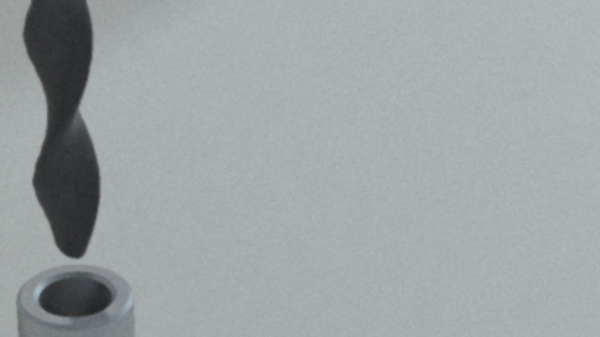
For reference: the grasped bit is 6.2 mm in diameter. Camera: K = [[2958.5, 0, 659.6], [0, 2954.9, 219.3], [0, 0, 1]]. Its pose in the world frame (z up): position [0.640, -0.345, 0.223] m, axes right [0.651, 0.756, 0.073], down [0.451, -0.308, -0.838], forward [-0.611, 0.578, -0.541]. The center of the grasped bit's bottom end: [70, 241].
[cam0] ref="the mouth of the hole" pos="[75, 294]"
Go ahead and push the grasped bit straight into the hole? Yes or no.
Yes. It's lined up and straight, so slide it straight in.

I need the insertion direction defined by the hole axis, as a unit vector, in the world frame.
[0.00, 0.00, -1.00]

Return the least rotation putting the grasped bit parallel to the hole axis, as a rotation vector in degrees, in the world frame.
[-1, 0, 0]

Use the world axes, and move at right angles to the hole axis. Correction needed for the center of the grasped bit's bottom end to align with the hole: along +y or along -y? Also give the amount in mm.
0 mm

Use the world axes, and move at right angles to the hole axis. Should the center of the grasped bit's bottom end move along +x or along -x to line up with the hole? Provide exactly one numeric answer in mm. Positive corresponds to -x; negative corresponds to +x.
0
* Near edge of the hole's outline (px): [76, 314]
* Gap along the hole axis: 6 mm
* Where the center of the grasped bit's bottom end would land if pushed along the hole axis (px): [72, 294]
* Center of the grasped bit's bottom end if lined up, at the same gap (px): [73, 241]
